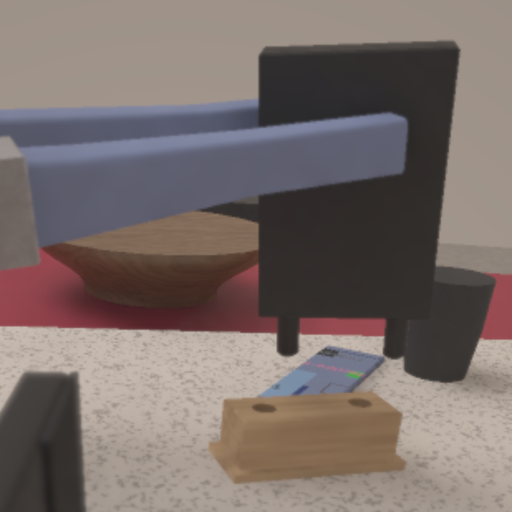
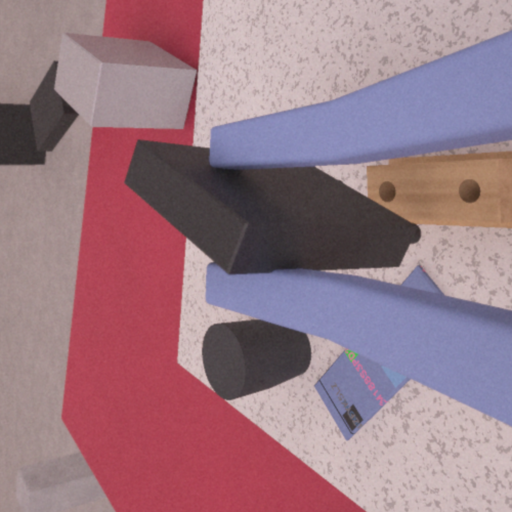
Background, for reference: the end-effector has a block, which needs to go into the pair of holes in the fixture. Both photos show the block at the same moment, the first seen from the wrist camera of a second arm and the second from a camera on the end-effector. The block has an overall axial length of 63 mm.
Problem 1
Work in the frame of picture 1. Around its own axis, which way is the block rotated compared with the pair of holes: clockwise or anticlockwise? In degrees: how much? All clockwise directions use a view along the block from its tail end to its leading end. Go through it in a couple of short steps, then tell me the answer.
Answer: Across its leading end, its midline runs from [277, 353] to [404, 356]
Matched to the pair of holes, that would run from [281, 365] to [397, 344]
So it's rolled about 26° clockwise
Answer: Clockwise, 26°
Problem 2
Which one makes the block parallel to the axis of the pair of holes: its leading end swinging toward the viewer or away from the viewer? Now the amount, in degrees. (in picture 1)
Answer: Toward, 7°
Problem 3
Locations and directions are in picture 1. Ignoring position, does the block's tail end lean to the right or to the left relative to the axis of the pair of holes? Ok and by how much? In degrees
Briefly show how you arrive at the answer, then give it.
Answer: Leading end at [340, 354]
50 mm back along its center line: [353, 120]
If it were straight, that would be at [375, 116]
The difference has a component of 21.3 px to the left
At about 5.07 px/mm, that's 21.3 / 5.07 = 4.2 mm
Its tail end leans asin(4.2 / 50) = 5° that way, so its leading end points to the right
Answer: Left, 5°
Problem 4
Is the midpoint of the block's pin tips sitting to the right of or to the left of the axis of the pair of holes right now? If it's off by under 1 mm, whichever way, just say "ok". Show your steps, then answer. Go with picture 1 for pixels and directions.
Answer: Leading end at [340, 354], pair of holes at [312, 405]
Gap along the axis ≈ 10.4 mm
Pushed straight in, it lands at [334, 397]
Its miss has a component of 19.7 px to the right
Scale that way ≈ 4.37 px/mm
Offset = 19.7 / 4.37 = 4.5 mm
Answer: Right
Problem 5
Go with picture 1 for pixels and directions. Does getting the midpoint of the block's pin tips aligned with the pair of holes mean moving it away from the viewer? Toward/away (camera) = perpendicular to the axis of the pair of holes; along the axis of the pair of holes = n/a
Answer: No
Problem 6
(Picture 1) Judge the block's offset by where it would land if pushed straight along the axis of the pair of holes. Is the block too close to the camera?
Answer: No.
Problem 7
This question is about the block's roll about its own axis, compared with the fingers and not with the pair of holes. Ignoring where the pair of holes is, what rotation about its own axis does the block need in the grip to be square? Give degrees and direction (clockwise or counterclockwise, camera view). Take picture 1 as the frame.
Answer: 26° counterclockwise
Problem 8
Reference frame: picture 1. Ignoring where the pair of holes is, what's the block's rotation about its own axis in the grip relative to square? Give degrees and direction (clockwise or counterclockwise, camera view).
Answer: 26° clockwise
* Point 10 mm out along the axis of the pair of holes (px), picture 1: [318, 363]
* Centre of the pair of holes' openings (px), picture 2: [425, 191]
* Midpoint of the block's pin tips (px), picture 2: [373, 210]
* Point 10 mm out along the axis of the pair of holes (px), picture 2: [398, 192]
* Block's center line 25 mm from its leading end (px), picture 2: [308, 206]
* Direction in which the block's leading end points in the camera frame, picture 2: [0.78, 0.06, 0.62]
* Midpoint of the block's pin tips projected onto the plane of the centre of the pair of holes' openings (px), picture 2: [402, 208]
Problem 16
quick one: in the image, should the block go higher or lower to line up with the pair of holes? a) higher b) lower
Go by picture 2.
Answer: a
